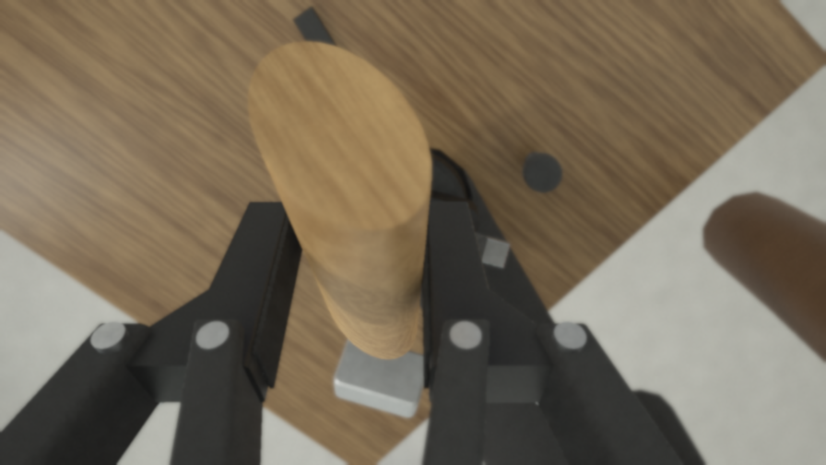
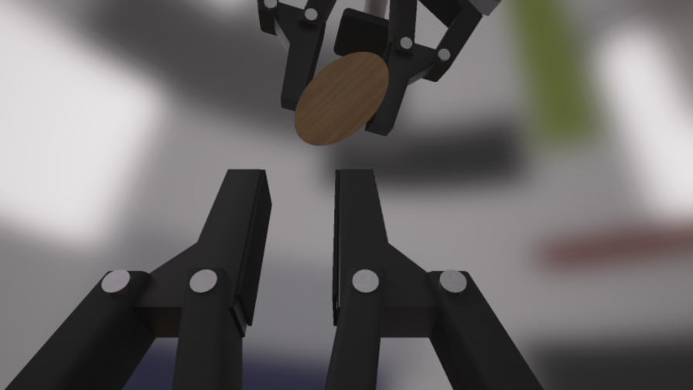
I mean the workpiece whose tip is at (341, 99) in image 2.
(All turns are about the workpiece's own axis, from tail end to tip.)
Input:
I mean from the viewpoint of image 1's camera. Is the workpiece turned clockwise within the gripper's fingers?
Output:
no

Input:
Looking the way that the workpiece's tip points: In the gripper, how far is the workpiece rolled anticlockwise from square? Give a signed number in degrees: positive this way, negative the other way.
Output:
32

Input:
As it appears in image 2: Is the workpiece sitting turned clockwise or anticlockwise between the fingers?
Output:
clockwise

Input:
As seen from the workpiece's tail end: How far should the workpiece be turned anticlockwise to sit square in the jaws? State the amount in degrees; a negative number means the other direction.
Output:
-32
